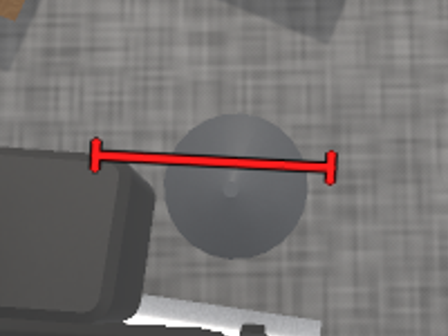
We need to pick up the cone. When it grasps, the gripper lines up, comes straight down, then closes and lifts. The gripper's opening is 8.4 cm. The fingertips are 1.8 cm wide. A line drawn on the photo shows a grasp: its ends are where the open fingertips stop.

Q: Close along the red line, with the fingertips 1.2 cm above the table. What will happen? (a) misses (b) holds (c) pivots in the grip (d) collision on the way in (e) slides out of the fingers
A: e
